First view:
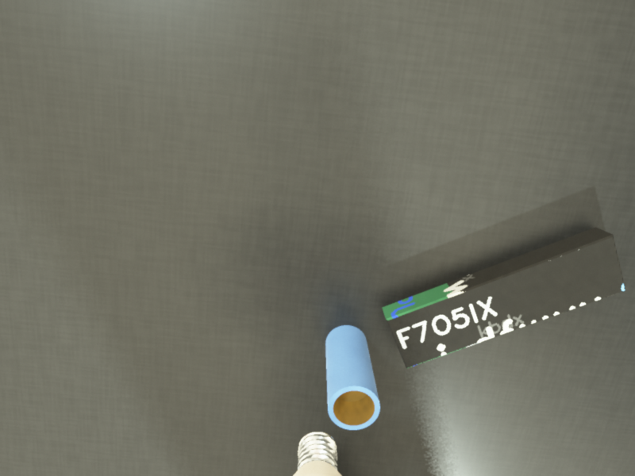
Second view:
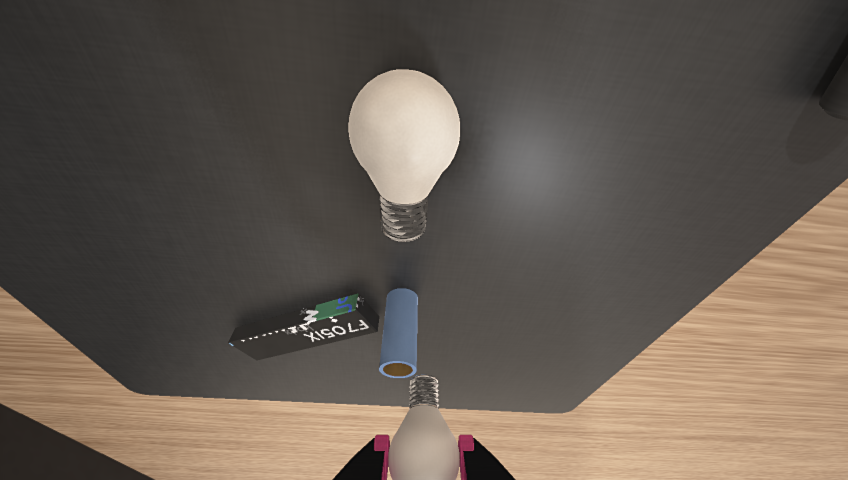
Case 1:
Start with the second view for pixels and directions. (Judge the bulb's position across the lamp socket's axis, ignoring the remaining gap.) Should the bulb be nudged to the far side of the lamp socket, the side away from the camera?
Yes

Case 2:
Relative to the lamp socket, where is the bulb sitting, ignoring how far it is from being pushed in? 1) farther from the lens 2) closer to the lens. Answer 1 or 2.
2

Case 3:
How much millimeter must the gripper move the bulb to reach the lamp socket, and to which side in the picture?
11.5 mm to the left
